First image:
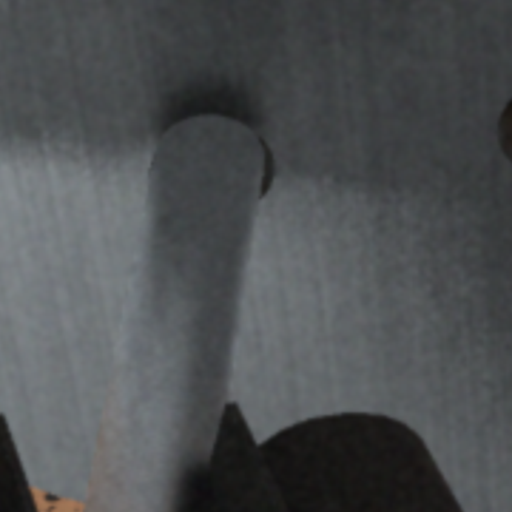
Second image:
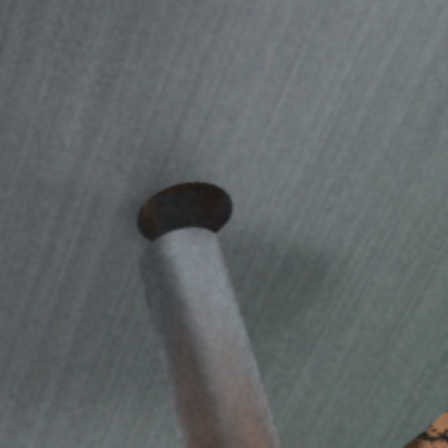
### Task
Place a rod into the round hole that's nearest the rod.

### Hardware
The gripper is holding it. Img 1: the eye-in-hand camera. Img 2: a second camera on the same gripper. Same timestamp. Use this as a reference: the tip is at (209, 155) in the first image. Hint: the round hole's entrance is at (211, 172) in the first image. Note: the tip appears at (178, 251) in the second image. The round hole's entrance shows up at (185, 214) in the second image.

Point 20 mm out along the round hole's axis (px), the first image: (215, 366)
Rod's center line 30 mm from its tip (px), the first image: (156, 463)
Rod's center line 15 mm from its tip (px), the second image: (225, 426)
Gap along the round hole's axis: 2 mm
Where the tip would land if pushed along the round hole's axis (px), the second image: (175, 234)
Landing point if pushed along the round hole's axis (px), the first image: (209, 141)

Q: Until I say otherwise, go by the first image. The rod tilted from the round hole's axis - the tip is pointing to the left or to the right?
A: Right

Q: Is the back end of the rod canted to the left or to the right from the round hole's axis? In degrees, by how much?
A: Left, 6°

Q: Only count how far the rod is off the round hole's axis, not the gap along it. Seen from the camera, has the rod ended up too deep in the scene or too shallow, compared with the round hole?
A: Too shallow

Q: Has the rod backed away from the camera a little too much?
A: No
